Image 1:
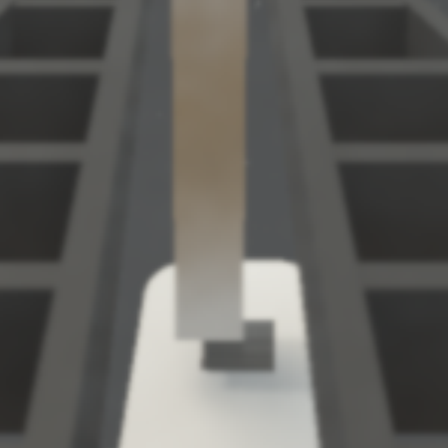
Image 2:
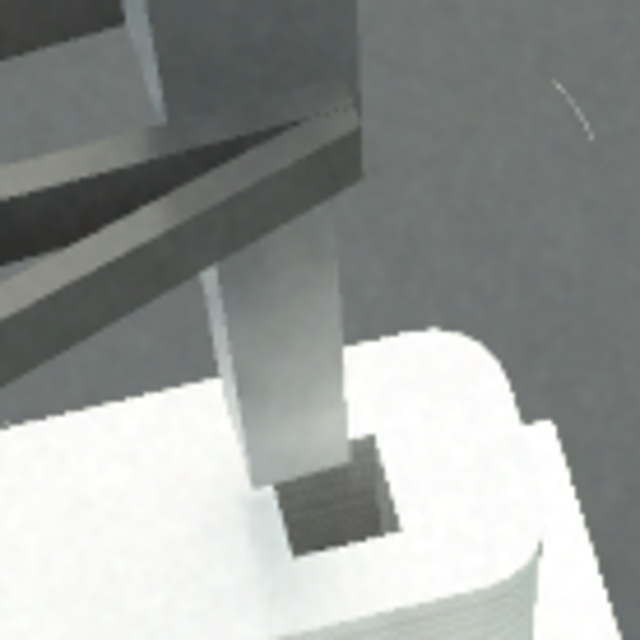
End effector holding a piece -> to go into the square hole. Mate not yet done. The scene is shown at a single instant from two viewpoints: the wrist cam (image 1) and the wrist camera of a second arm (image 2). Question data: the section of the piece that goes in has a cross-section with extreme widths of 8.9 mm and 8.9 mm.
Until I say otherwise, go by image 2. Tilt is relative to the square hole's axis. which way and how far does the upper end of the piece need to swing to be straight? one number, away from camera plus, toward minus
+2°
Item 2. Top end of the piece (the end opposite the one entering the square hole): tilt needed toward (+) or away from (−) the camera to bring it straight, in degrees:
-2°
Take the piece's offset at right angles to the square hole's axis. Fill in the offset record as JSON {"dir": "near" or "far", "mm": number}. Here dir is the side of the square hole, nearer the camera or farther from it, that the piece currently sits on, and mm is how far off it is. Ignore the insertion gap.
{"dir": "far", "mm": 3.2}
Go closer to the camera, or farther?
Closer.
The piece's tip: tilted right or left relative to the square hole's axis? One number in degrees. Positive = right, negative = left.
0
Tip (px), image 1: (209, 316)
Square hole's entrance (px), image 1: (238, 344)
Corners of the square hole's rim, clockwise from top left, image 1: (204, 318), (274, 319), (275, 371), (199, 371)
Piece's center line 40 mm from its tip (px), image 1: (209, 46)
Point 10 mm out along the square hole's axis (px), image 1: (236, 282)
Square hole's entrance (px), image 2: (334, 495)
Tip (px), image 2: (287, 431)
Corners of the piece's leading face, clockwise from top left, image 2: (224, 401), (320, 373), (350, 461), (252, 490)
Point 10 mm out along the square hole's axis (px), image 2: (329, 444)
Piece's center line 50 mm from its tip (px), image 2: (247, 108)
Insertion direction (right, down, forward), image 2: [0.02, 0.34, 0.94]
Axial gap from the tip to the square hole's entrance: 6.9 mm
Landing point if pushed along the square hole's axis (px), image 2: (291, 467)
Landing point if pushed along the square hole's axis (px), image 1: (210, 360)
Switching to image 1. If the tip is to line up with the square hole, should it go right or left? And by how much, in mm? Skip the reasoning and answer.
Right, 3.9 mm
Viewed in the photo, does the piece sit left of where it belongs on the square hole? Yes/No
Yes
